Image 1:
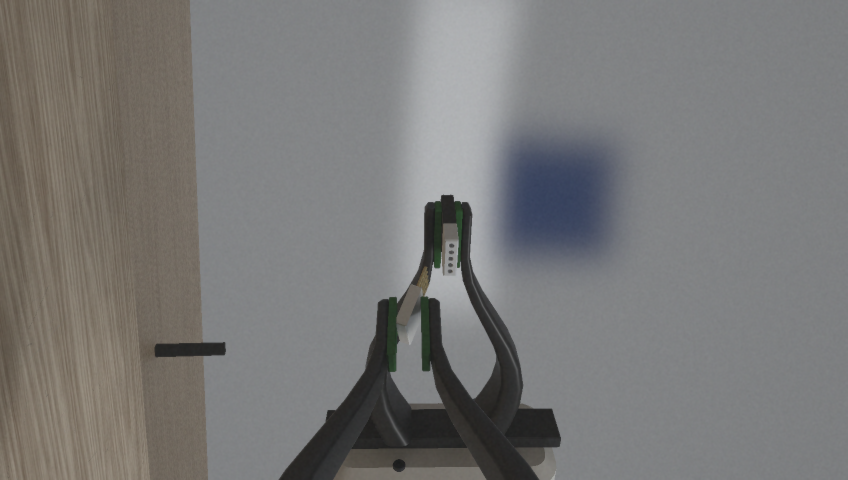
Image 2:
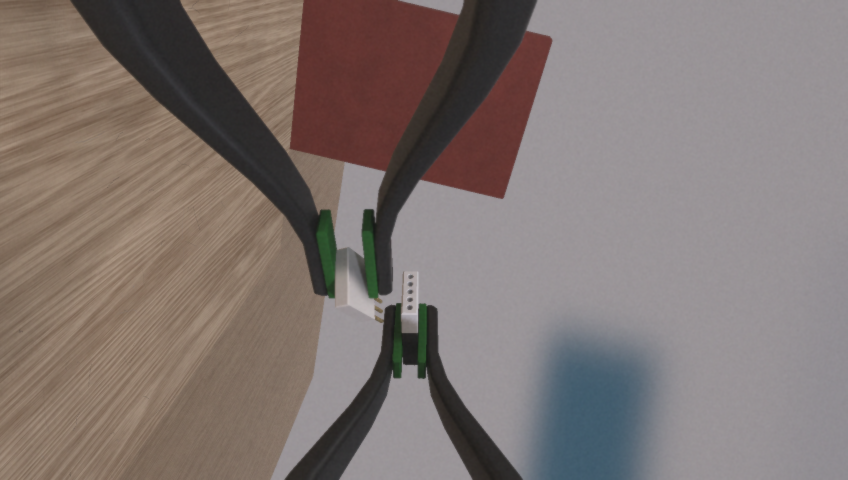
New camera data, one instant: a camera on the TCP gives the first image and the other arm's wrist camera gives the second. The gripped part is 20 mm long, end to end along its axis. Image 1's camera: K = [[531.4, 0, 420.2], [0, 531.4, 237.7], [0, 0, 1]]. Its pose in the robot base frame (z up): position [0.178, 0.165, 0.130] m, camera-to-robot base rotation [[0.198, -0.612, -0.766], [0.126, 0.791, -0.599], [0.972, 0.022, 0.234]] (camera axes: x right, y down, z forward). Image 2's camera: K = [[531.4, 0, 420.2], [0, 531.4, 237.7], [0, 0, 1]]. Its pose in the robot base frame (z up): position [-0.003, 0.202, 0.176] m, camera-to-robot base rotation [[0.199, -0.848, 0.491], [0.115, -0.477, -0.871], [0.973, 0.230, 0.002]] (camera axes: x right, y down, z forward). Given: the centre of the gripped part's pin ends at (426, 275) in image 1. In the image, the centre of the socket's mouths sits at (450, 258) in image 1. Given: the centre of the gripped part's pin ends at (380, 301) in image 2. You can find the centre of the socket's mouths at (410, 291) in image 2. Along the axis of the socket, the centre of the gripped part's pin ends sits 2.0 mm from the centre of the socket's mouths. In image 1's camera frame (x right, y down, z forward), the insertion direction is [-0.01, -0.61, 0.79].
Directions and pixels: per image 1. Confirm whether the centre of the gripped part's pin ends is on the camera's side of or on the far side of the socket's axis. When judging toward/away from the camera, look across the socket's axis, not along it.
Far side
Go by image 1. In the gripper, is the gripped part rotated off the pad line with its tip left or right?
Right
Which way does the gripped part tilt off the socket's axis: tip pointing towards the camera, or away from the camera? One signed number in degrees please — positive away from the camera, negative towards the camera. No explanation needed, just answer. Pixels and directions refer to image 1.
-19
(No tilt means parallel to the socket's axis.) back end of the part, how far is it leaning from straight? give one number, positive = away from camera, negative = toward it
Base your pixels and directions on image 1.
+19°
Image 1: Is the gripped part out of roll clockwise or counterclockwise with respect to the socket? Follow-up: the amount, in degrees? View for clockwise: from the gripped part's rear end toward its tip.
Counterclockwise, 1 degree
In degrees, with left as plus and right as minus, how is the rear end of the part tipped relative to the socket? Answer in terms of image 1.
+22°
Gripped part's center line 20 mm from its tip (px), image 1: (403, 333)
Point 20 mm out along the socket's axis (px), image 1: (454, 305)
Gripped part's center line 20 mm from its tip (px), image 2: (342, 277)
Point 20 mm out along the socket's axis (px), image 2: (408, 238)
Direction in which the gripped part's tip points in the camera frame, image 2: [0.36, 0.37, 0.86]
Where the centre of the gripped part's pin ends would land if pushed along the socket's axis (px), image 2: (381, 306)
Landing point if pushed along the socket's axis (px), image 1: (426, 271)
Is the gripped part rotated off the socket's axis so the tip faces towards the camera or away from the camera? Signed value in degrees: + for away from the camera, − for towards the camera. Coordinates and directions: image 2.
19
